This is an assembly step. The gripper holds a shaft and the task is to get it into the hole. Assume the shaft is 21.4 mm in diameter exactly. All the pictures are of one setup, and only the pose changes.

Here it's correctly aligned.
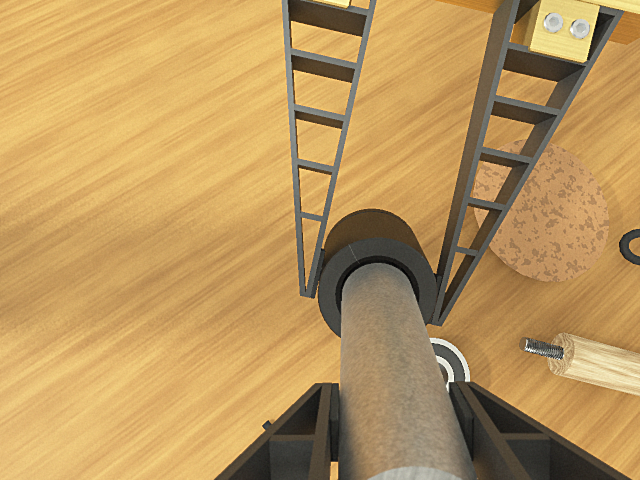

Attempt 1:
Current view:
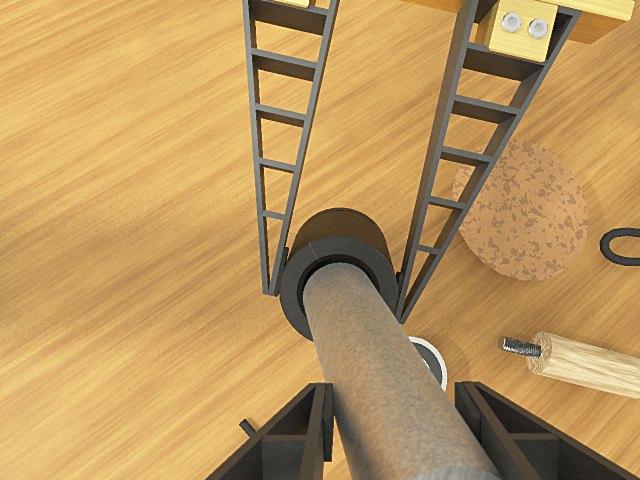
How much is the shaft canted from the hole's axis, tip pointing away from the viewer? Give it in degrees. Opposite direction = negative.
0

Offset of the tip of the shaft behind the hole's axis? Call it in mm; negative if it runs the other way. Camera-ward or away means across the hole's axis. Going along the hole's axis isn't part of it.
-0.1

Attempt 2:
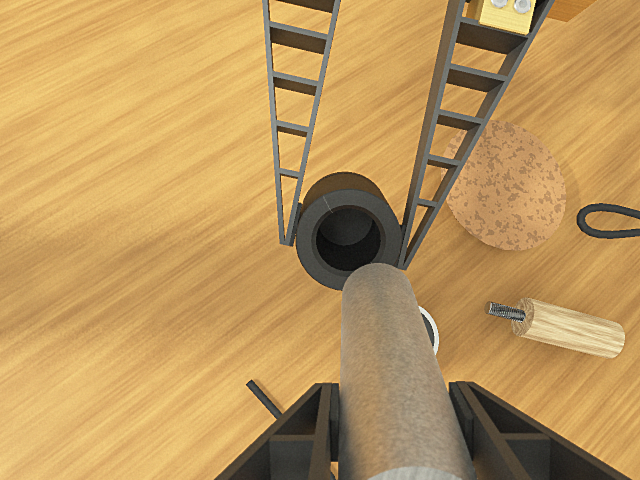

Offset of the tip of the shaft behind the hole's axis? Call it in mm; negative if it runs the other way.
11.9
